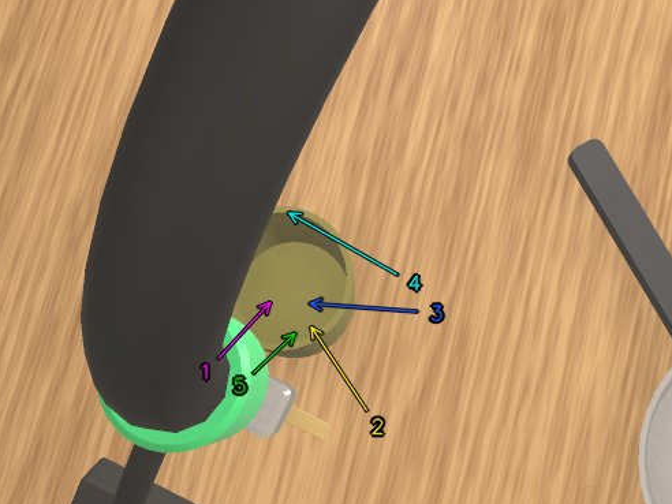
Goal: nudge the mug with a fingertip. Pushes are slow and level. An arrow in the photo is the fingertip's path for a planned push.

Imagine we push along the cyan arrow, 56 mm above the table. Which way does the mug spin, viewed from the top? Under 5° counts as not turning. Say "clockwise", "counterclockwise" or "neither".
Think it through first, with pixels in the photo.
The push goes from (397, 274) to (289, 213).
In the photo, it goes mostly left.
The center of mass is at (282, 281).
The push's line passes above the center of mass.
Pushing left, above the center of mass, turns it counterclockwise.
Answer: counterclockwise
